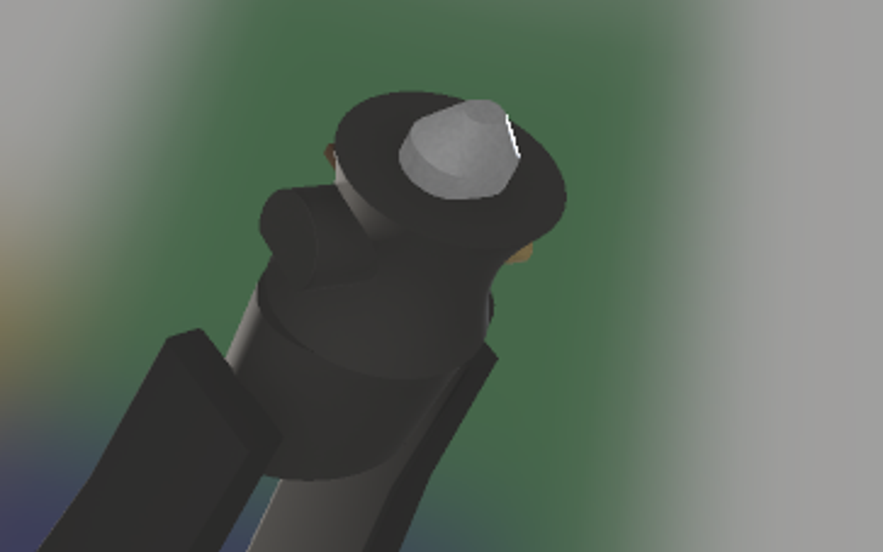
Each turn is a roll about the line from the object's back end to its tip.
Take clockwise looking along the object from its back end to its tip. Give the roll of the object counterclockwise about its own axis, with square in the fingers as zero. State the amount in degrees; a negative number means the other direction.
9

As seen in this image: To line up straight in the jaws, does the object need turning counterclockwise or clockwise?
Counterclockwise

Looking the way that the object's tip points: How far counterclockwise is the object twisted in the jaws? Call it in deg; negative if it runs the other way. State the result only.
9
